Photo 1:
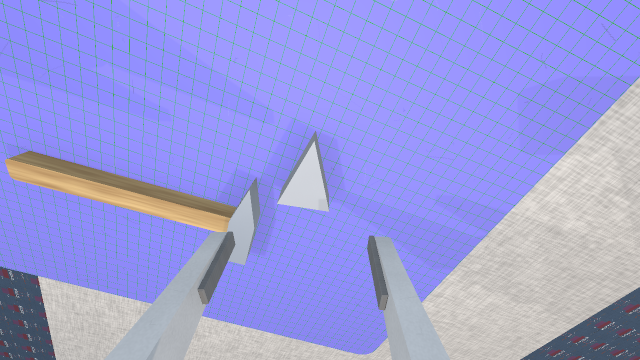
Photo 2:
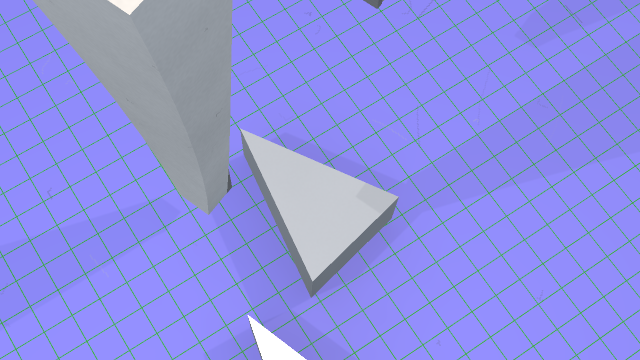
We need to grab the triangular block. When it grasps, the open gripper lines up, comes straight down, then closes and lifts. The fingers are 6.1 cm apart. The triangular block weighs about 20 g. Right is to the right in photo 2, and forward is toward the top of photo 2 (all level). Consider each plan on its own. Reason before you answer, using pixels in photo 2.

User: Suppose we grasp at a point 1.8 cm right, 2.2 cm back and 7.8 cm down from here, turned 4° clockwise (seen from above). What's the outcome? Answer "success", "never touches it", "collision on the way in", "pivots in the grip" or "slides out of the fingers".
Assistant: Open fingertips: (287, 326) and (405, 188)
Their height above the table: 0.8 cm
Way in: a finger hits the hammer at (283, 341).
Answer: collision on the way in

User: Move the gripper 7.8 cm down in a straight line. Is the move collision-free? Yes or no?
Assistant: Path of the gripper's tip: (295, 86) to (294, 192)
Height above the table: 8.6 cm to 0.8 cm
Nothing is in the way.
Answer: Yes
